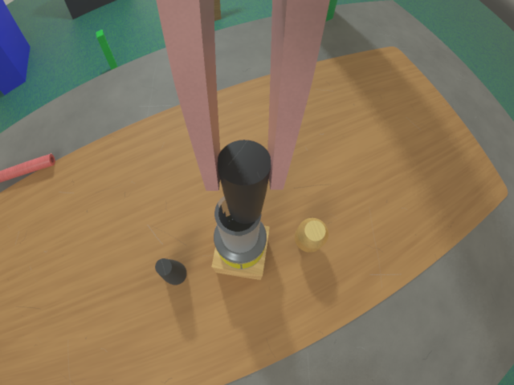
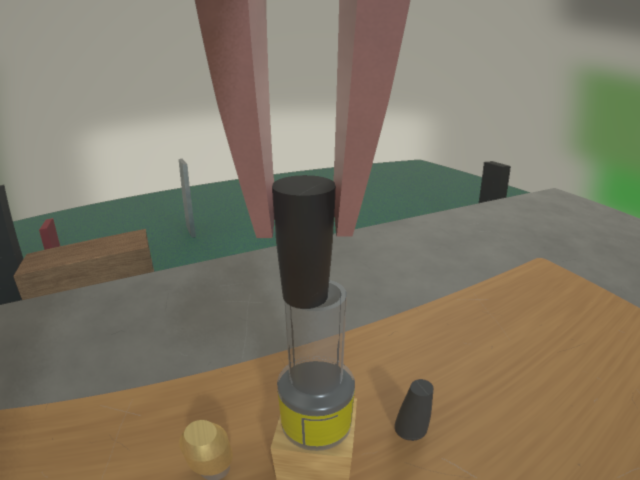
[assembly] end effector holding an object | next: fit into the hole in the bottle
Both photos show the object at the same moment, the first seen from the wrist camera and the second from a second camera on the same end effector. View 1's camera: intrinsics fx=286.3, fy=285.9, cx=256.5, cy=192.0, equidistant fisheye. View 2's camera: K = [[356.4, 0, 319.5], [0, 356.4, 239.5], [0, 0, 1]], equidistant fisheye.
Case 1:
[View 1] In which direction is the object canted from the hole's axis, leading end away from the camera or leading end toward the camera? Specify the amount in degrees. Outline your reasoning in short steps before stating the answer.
If it were straight, the object would be seen about 20° from end-on
It's seen about 24° from end-on
Its back end leans 24 - 20 = 4° away from the camera, so its leading end points toward the camera
Answer: toward, 4°
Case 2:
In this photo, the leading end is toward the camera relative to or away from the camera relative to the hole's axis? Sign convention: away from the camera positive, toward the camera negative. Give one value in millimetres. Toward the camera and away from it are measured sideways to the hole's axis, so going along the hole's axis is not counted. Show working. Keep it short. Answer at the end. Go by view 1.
View 1: leading end at (245, 208), hole at (237, 213)
View 2: leading end at (305, 295), hole at (315, 293)
Let g be the gap along the axis, d the offset away from view 1's camera, and s the offset to the right in view 1
s ≈ 3.7 mm
In view 1 it looks 1.9 mm out along the axis: 0.33 g + 0.94 d - 0.04 s = 1.9
In view 2 it looks -0.6 mm out along the axis: 0.85 g - 0.53 d - 0.04 s = -0.6
Solving: g = 0.7 mm, d = 1.9 mm
Answer: +1.9
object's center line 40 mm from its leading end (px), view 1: (244, 161)
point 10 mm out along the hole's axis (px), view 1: (237, 205)
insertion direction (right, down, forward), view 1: [-0.03, 0.39, 0.92]
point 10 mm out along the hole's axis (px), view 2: (315, 268)
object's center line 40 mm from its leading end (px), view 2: (303, 184)
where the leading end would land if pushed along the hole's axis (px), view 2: (305, 296)
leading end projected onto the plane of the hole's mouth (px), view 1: (245, 208)
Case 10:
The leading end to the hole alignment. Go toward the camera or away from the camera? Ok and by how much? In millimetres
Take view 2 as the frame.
away, 2.1 mm
